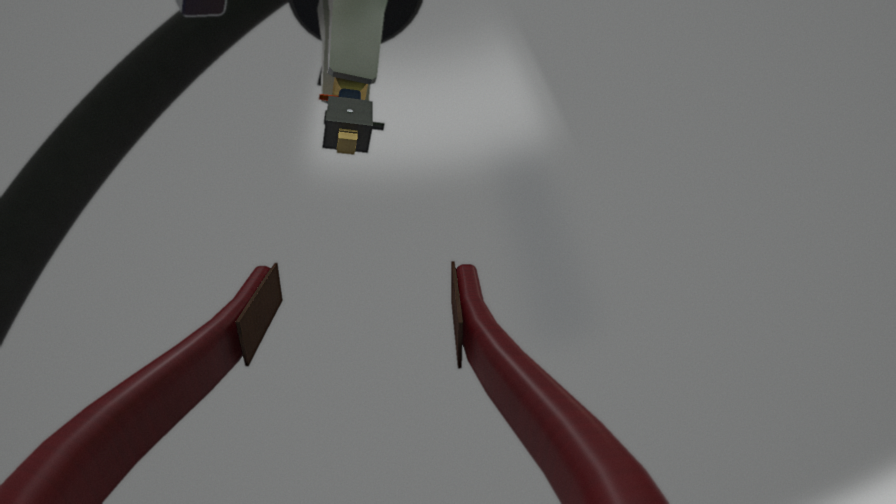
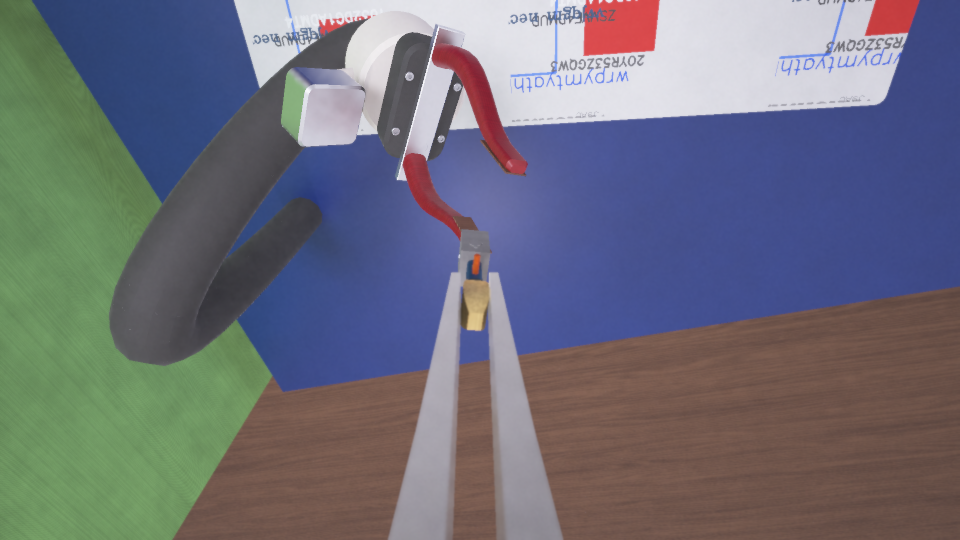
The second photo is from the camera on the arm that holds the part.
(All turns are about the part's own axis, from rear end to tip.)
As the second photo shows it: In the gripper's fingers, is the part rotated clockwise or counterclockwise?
Clockwise
